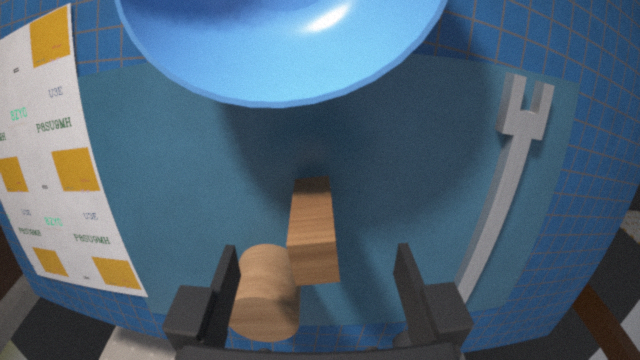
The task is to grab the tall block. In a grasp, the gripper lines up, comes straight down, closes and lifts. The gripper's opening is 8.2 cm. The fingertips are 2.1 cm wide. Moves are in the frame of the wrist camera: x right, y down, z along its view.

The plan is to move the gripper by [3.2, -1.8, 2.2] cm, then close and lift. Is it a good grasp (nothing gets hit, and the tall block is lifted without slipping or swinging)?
No.
